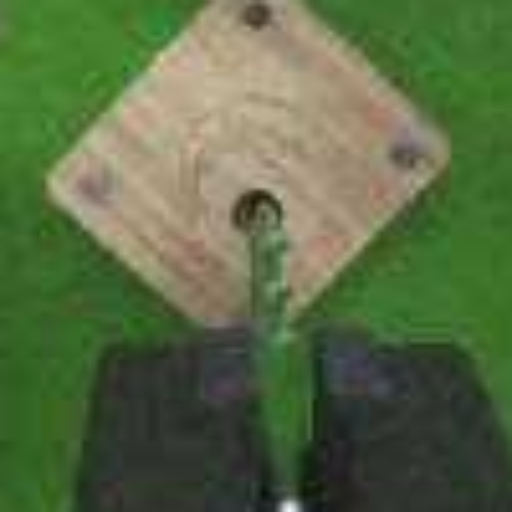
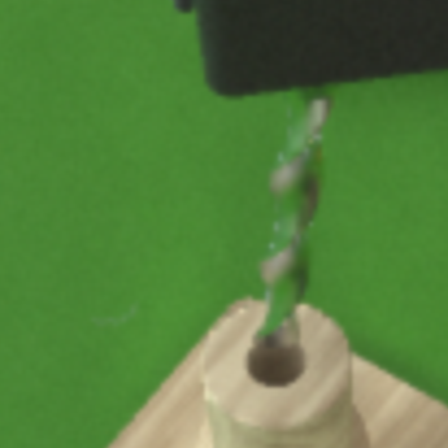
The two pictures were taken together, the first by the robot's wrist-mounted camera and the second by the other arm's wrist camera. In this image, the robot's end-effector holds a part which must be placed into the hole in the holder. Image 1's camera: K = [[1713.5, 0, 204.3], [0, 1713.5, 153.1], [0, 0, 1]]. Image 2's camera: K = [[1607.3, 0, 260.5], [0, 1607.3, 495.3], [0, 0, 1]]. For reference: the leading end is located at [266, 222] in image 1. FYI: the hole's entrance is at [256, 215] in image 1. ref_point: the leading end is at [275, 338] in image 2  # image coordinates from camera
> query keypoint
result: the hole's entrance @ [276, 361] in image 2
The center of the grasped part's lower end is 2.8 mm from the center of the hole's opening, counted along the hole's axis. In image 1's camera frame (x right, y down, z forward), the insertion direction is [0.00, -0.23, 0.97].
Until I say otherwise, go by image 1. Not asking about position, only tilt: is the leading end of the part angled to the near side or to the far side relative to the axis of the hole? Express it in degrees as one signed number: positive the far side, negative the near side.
-6
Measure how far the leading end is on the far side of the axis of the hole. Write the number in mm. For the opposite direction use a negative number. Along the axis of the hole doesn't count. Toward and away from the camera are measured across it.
0.4
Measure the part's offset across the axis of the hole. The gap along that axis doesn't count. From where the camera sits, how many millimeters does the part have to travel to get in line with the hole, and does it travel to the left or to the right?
1.1 mm, to the left
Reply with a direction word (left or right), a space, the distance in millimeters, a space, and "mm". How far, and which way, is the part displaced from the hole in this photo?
right 1.1 mm
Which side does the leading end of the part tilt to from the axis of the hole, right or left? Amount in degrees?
right, 1 degree
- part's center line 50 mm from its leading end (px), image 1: [280, 413]
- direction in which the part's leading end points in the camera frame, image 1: [0.01, -0.34, 0.94]
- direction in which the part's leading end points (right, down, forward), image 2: [-0.06, 0.48, 0.88]
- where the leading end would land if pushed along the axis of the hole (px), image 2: [276, 352]
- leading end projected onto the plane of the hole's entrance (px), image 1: [266, 216]
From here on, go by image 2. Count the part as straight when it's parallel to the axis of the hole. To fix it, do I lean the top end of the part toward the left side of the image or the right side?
Left side
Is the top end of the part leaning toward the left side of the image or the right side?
Right side
